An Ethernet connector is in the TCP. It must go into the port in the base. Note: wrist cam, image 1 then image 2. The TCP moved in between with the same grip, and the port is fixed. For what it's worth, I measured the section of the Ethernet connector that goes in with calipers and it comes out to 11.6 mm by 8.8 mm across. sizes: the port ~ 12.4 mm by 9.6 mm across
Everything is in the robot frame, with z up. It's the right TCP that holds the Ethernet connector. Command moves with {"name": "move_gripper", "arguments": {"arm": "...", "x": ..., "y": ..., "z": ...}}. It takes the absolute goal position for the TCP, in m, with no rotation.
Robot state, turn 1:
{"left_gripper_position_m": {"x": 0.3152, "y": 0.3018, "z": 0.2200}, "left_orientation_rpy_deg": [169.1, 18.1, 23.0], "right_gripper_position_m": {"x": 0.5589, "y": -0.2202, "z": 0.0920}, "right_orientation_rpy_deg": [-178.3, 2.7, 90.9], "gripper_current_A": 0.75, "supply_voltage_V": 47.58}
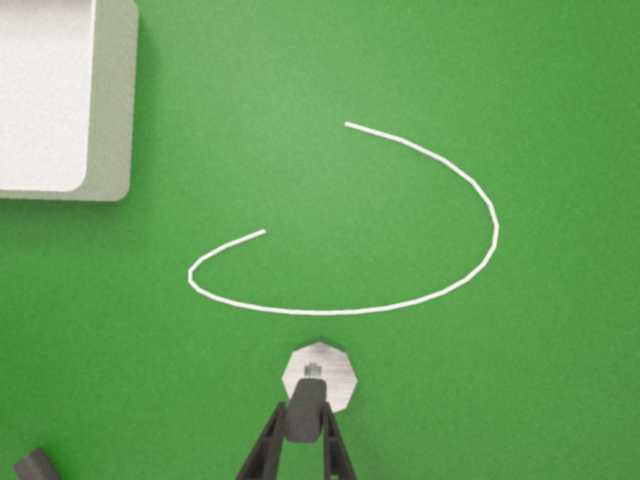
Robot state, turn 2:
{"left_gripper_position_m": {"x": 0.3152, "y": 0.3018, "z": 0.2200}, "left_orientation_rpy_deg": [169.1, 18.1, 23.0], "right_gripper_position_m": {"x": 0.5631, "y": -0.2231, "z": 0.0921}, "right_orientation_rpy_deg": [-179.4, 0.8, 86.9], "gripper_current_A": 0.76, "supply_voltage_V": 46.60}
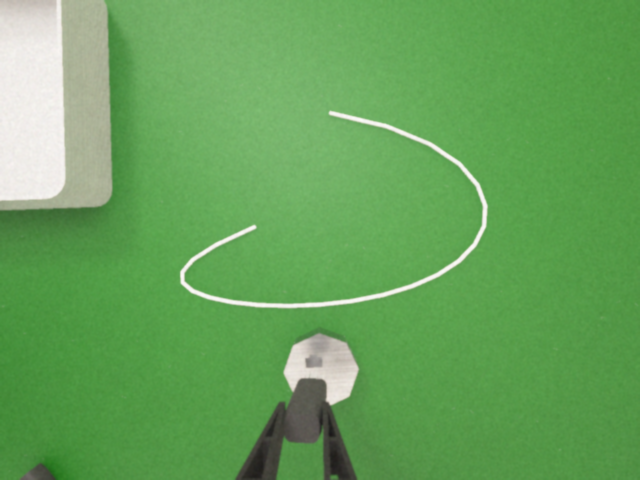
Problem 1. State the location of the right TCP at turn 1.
{"x": 0.5589, "y": -0.2202, "z": 0.0920}
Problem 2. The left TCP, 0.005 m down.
{"name": "move_gripper", "arguments": {"arm": "left", "x": 0.3152, "y": 0.3018, "z": 0.2150}}
